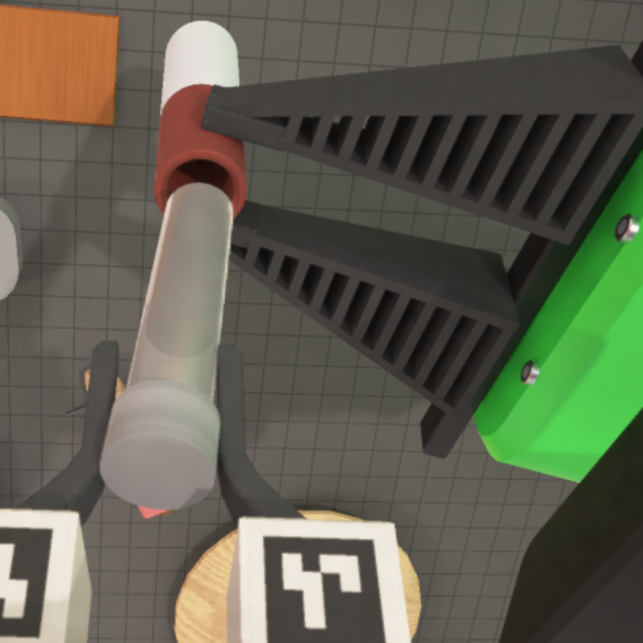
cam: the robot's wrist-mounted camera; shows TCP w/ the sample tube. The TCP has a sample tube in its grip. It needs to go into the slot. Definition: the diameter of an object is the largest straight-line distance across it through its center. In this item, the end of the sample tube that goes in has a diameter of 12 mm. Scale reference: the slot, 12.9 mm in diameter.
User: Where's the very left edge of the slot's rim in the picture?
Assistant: (166, 192)
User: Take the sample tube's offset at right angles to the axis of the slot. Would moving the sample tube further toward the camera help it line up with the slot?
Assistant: No
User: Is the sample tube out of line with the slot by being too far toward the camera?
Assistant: Yes
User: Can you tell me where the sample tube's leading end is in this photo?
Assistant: (200, 210)
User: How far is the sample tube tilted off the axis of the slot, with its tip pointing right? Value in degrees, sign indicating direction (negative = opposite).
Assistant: 5
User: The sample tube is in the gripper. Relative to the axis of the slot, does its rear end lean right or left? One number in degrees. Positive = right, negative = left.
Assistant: -5
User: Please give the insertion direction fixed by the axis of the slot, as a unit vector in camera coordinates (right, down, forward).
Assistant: [0.03, -0.68, 0.73]
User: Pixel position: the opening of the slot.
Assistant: (200, 192)
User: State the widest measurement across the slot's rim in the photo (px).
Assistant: 69
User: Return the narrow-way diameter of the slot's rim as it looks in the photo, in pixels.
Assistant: 60
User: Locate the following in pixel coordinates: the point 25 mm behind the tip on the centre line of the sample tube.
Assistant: (186, 295)
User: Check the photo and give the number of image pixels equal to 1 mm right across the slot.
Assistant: 5.3
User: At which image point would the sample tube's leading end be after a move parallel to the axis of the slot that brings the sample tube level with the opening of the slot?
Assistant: (200, 183)
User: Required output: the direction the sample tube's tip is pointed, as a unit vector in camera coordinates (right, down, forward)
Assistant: [0.11, -0.68, 0.73]
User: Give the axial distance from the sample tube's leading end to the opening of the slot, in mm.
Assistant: 9
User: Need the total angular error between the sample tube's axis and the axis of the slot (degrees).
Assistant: 5
